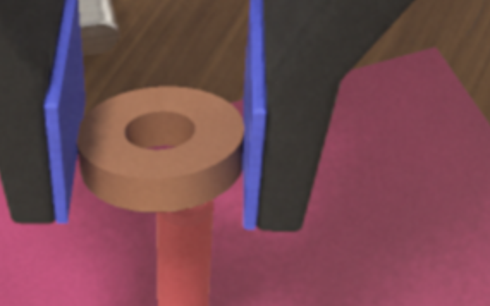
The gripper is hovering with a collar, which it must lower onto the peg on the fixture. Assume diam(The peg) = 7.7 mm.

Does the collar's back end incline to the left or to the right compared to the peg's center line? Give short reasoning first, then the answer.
Bottom at (162, 164)
10 mm back along its center line: (157, 92)
If it were straight, that would be at (161, 107)
The difference has a component of 4.9 px to the left
At about 8.66 px/mm, that's 4.9 / 8.66 = 0.6 mm
Its back end leans asin(0.6 / 10) = 3° that way, so its bottom points to the right
=> left

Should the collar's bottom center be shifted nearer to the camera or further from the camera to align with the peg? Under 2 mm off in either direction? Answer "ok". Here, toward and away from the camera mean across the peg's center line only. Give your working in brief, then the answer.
Bottom at (162, 164), peg at (185, 199)
Gap along the axis ≈ 11.5 mm
Pushed straight on, it lands at (162, 222)
Its miss has a component of 23.4 px nearer to the camera
Scale that way ≈ 5.98 px/mm
Offset = 23.4 / 5.98 = 3.9 mm
=> further

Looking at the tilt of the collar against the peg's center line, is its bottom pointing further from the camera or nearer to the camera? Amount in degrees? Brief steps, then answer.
If it were straight, the collar would be seen about 41° from end-on
It's seen about 56° from end-on
Its back end leans 56 - 41 = 15° further from the camera, so its bottom points nearer to the camera
=> nearer, 15 degrees

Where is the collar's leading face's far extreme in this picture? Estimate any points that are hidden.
(164, 120)

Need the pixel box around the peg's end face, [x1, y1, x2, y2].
[163, 182, 206, 216]

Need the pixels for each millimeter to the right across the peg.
7.5

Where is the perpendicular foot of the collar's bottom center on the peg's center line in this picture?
(186, 140)
